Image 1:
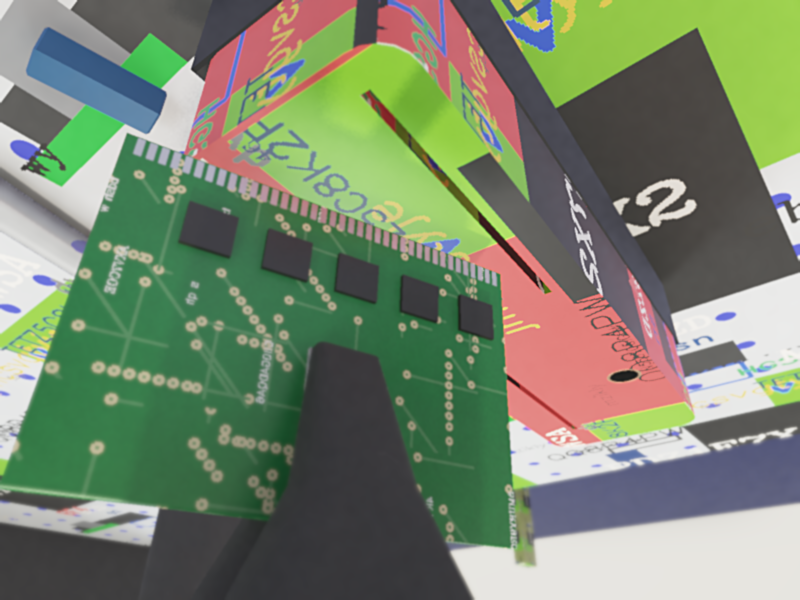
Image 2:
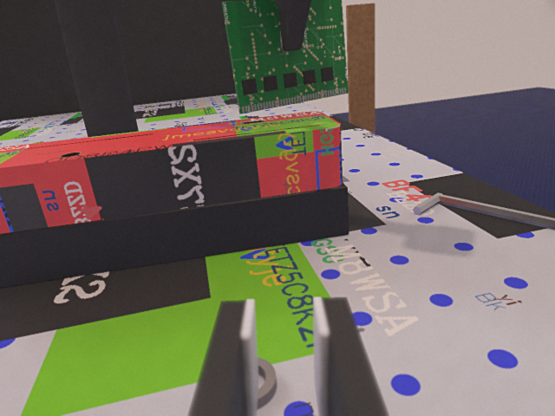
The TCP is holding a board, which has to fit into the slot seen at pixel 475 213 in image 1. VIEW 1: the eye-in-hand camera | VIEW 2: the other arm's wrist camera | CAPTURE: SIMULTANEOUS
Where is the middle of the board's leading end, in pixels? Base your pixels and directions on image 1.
[340, 214]

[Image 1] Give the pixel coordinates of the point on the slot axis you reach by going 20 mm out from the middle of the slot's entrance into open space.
[481, 285]

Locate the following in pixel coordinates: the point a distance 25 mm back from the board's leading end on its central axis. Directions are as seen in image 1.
[328, 326]

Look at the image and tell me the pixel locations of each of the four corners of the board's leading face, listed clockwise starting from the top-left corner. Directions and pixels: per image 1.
[138, 135], [494, 270], [490, 273], [136, 141]

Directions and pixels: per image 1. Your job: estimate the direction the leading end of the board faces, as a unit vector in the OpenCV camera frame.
[0.03, -0.87, 0.49]

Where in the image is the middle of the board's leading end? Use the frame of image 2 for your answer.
[297, 102]

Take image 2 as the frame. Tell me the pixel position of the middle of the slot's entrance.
[258, 132]

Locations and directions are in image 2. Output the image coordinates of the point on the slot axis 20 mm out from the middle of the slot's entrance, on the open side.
[254, 97]

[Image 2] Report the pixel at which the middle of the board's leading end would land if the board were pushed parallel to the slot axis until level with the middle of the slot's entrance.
[299, 122]

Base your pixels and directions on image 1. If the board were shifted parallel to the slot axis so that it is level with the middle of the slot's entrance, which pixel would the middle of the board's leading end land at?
[343, 172]

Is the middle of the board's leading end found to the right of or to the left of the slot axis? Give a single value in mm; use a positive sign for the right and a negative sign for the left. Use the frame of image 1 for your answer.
-29

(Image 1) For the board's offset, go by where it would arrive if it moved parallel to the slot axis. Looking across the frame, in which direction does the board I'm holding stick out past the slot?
To the left.

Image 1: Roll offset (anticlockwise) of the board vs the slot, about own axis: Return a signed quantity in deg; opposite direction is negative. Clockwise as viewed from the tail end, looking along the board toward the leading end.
23

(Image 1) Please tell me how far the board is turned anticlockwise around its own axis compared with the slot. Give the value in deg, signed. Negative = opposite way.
23

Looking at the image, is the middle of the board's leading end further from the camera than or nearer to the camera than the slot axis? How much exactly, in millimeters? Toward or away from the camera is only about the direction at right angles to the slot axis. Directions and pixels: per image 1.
Nearer, 14 mm

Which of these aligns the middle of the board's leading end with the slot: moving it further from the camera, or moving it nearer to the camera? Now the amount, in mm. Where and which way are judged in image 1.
Further, 14 mm

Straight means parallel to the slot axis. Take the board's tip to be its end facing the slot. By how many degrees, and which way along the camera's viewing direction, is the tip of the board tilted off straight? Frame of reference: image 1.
3° toward the camera

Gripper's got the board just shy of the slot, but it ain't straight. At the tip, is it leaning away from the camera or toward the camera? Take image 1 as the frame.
Toward

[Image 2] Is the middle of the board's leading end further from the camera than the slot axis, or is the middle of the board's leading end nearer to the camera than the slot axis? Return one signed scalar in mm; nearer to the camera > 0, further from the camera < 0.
-20
